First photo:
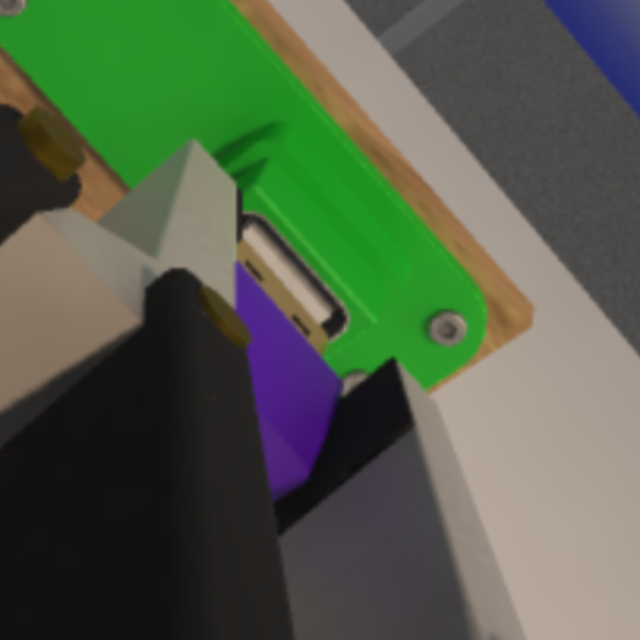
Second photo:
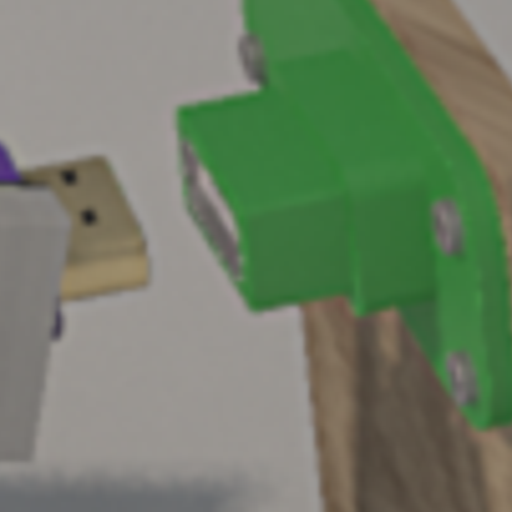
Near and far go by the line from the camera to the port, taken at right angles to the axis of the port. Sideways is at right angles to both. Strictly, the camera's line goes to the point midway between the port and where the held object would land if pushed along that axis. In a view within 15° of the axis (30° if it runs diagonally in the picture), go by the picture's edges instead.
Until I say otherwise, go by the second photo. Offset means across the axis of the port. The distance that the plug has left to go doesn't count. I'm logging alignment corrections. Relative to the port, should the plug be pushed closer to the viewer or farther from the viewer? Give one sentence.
It should be pushed closer to the viewer.

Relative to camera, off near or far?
Far

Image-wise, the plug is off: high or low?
High

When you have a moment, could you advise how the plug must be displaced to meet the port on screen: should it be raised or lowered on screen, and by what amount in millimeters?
Lowered, 0.6 mm

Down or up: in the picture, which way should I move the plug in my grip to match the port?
down
